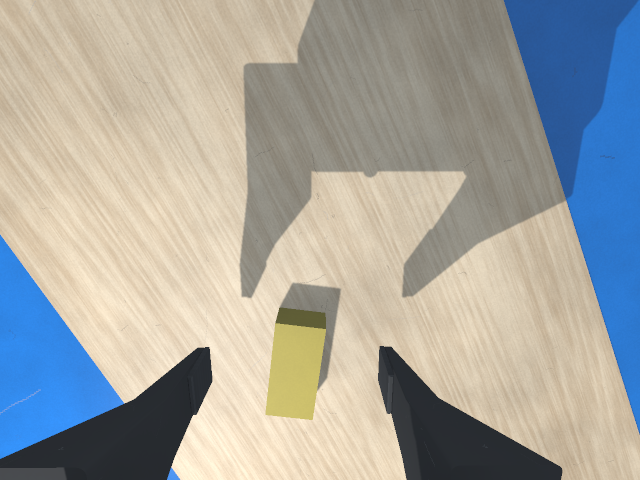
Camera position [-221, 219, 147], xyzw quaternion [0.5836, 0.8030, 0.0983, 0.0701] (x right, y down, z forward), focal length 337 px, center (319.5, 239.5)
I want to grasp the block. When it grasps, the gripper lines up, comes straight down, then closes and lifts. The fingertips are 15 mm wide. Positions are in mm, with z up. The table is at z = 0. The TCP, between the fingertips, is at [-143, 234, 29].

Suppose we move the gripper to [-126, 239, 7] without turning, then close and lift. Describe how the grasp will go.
It's held firmly, and lifts cleanly.

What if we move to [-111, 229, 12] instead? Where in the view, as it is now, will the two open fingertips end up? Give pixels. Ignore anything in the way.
[194, 396] and [336, 395]

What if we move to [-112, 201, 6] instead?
[141, 369] and [281, 369]

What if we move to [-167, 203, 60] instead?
[89, 327] and [323, 326]

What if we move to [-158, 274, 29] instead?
[318, 357] and [485, 357]
